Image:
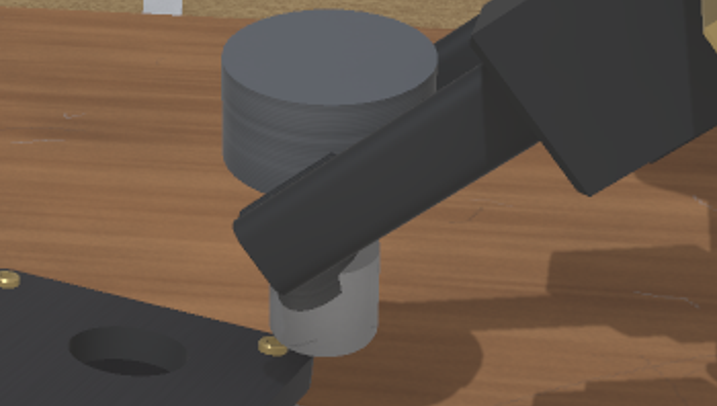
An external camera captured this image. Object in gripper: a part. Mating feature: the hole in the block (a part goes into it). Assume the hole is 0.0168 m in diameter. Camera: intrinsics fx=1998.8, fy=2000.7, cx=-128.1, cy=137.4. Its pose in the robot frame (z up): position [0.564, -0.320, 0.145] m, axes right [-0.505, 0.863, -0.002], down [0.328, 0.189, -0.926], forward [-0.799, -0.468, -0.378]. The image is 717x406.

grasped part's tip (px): [322, 327]
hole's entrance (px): [128, 350]
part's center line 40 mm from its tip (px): [328, 75]
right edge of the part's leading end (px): [374, 329]
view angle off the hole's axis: 66°
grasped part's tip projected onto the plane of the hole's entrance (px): [320, 346]
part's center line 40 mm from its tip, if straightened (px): [355, 53]
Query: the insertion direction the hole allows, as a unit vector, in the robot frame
[0.08, 0.00, -1.00]
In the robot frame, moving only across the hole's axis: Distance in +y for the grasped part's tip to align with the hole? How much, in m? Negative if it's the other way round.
-0.0219
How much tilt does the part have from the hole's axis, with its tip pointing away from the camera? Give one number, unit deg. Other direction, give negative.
12
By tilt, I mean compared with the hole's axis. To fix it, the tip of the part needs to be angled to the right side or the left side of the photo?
It needs to be angled to the left side.
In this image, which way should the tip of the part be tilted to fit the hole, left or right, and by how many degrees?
Left, 5 degrees
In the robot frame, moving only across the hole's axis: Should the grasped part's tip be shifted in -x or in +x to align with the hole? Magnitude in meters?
+x, 0.0173 m
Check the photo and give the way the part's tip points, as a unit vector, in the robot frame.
[-0.14, 0.02, -0.99]
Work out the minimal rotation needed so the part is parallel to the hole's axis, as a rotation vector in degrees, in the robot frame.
[-1, -13, 0]
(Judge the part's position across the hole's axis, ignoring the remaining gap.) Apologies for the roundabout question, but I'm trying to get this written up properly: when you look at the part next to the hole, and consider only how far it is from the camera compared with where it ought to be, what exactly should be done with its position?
Move it closer to the camera
